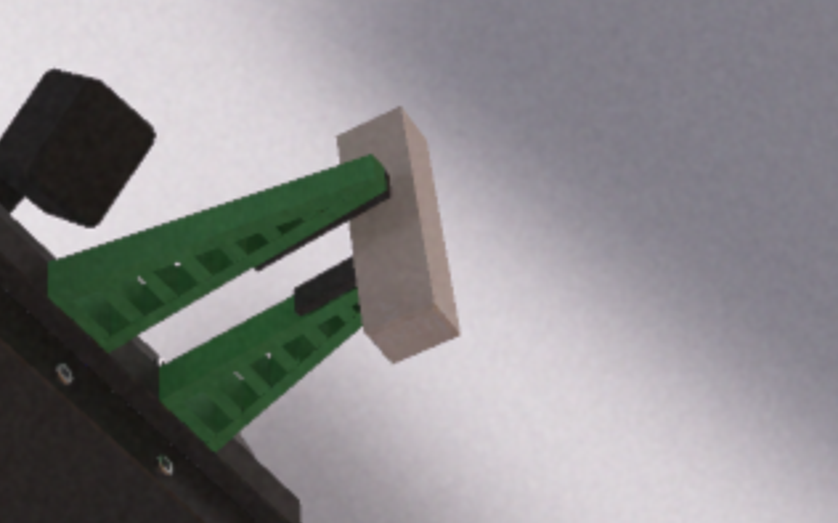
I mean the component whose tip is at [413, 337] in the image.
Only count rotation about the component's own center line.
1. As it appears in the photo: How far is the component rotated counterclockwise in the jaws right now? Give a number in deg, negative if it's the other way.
-5

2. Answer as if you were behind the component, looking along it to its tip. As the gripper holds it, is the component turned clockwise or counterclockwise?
counterclockwise

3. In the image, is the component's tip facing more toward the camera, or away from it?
toward
